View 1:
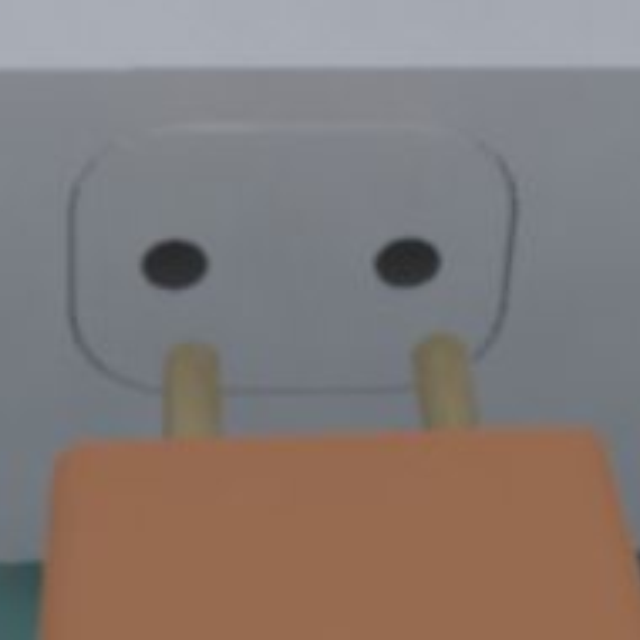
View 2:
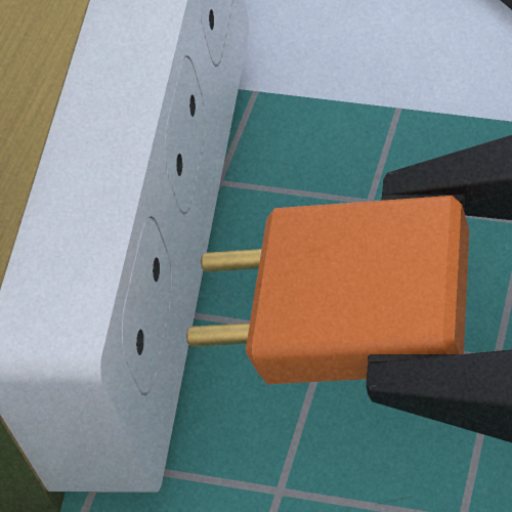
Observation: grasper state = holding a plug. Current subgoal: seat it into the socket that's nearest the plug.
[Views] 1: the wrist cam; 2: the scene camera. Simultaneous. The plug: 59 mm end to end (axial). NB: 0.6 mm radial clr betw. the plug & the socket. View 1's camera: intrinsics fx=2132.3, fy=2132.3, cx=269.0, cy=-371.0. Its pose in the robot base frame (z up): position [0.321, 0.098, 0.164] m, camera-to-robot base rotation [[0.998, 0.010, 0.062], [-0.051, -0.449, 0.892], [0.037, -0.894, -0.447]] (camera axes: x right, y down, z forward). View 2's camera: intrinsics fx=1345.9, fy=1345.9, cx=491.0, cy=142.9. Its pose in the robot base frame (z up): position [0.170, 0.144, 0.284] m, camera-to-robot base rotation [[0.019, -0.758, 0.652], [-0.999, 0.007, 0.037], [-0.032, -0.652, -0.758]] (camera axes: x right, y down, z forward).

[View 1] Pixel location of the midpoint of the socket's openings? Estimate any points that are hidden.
(291, 264)

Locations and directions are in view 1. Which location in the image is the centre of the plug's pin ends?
(315, 356)

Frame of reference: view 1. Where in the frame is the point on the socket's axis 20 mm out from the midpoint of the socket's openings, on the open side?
(308, 459)

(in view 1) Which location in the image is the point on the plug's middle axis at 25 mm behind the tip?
(338, 605)

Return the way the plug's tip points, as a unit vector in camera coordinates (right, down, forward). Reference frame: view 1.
[-0.04, -0.34, 0.94]

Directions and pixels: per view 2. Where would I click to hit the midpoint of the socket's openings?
(148, 305)

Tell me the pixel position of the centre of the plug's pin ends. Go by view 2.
(196, 298)

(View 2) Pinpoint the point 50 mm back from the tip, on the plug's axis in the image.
(420, 284)

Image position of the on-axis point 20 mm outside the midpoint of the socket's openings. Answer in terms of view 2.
(239, 304)

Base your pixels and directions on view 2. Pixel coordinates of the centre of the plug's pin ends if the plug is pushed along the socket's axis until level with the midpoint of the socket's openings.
(148, 299)

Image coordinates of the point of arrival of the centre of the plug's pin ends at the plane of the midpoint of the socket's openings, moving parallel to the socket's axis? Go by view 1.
(306, 258)

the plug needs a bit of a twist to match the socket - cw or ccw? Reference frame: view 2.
cw

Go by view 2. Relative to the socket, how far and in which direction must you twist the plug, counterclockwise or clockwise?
Twist it 2° clockwise.

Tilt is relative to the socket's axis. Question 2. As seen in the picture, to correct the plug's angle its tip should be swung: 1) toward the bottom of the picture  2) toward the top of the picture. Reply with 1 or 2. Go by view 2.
2

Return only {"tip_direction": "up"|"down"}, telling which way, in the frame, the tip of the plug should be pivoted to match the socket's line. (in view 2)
{"tip_direction": "up"}

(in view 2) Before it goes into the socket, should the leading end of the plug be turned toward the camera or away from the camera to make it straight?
toward

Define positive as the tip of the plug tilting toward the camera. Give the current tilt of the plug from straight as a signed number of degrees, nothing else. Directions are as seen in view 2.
-6

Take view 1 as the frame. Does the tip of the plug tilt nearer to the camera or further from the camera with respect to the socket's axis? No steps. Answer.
Further
